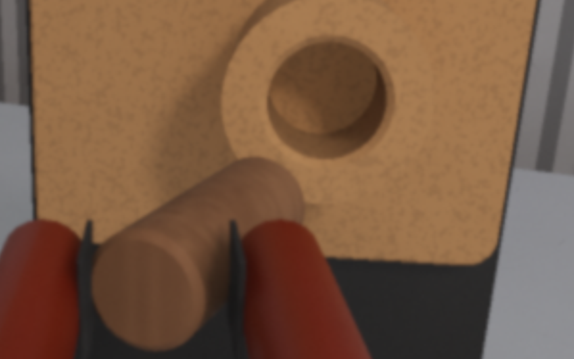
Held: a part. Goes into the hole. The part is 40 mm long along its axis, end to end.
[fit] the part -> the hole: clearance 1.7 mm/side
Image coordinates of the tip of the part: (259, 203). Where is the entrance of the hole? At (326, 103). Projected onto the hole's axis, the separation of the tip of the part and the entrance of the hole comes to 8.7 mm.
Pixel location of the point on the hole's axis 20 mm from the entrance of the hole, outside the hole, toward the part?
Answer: (333, 134)
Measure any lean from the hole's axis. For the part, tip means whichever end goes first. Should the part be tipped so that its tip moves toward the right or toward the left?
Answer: Its tip should move toward the left.
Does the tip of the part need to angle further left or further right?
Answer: Further left
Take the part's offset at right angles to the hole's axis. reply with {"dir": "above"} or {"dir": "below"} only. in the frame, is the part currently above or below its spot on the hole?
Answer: {"dir": "below"}
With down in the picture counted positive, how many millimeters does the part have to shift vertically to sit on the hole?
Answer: -13.4 mm
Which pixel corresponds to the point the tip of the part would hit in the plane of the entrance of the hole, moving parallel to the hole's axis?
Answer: (260, 186)
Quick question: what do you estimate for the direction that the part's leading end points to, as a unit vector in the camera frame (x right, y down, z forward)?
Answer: [0.42, -0.32, 0.85]
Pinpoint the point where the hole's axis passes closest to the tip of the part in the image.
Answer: (329, 115)
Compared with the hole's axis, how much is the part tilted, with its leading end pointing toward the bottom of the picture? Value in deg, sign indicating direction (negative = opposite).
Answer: 1
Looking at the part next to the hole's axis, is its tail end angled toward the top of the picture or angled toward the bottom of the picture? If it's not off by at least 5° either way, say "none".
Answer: none
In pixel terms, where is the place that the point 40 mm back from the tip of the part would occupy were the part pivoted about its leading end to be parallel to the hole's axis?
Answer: (251, 313)
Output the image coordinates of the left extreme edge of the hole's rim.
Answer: (266, 101)
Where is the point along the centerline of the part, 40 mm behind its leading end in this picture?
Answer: (142, 293)
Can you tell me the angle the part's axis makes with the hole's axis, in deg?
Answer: 18°
